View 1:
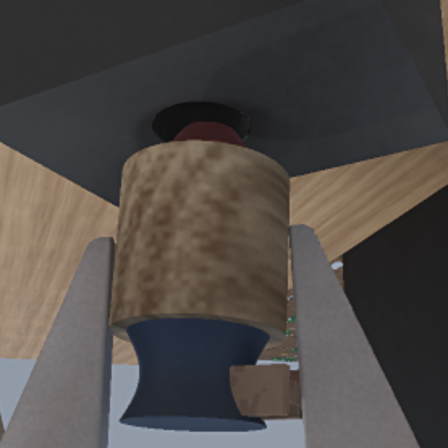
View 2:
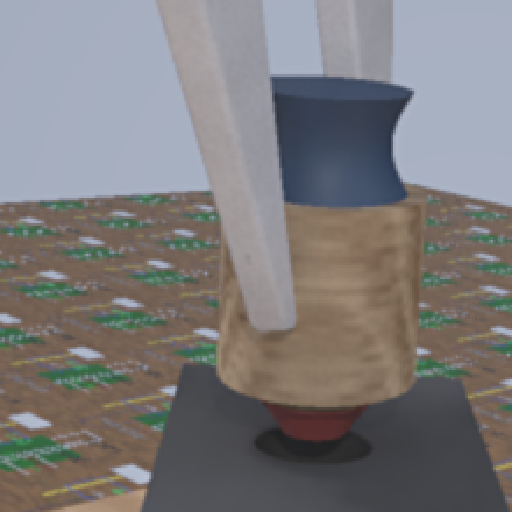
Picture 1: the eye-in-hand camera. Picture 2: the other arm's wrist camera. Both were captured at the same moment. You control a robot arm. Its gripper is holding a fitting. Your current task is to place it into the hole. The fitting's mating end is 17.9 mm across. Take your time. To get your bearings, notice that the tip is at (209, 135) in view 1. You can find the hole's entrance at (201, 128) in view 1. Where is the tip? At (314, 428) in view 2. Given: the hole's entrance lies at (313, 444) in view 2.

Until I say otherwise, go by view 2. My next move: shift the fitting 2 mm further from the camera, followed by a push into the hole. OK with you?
Not yet. That move goes the wrong way. Swing the fitting's back end 3° further from the camera, pivoting on its tip. Shift the fitting 2 mm nearer to the camera. Then push it straight in.
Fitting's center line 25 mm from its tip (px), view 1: (202, 262)
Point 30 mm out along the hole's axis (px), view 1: (201, 280)
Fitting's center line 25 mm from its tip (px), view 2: (321, 275)
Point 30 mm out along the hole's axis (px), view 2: (326, 256)
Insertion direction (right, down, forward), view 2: [-0.09, 0.97, 0.22]
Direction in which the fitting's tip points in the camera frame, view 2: [-0.07, 0.96, 0.27]
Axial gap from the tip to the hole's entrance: 2 mm
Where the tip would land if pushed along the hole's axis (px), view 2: (313, 440)
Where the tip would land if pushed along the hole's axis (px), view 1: (209, 125)
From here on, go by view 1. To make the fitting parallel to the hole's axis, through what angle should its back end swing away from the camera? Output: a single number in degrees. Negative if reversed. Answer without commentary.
0
